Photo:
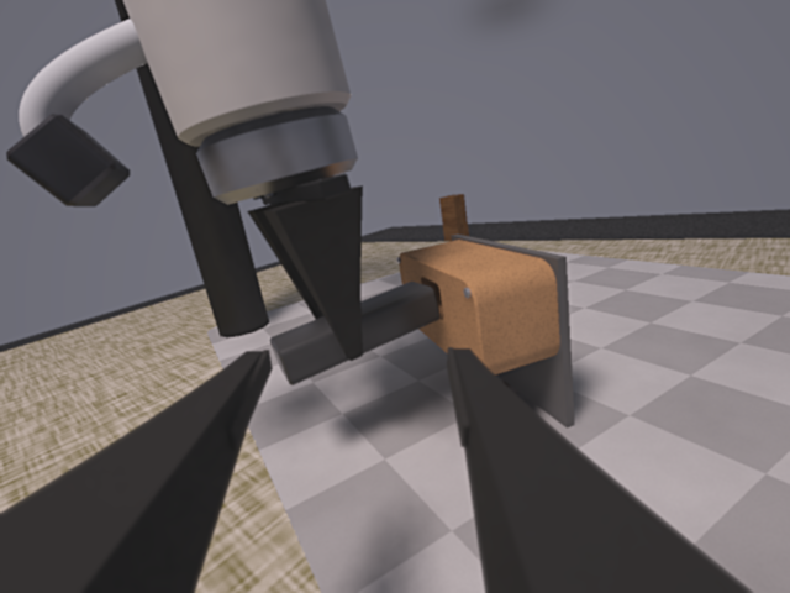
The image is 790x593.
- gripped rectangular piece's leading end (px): (426, 299)

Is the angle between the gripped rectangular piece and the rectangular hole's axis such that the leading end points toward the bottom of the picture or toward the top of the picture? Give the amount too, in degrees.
8° up

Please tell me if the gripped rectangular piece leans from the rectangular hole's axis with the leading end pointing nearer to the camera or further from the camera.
further

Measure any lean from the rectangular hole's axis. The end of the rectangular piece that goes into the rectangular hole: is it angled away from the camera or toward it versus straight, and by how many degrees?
Away from the camera, 6°
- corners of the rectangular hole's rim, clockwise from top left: (420, 275), (439, 284), (444, 321), (425, 308)
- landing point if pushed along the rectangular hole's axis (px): (432, 297)
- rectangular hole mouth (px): (431, 297)
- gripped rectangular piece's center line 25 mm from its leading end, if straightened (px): (382, 310)
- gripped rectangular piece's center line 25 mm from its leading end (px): (385, 316)
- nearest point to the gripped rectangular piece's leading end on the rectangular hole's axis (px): (425, 298)
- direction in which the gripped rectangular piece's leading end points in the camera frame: [0.86, -0.36, 0.35]
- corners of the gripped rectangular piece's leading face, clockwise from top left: (412, 281), (434, 288), (441, 317), (419, 308)
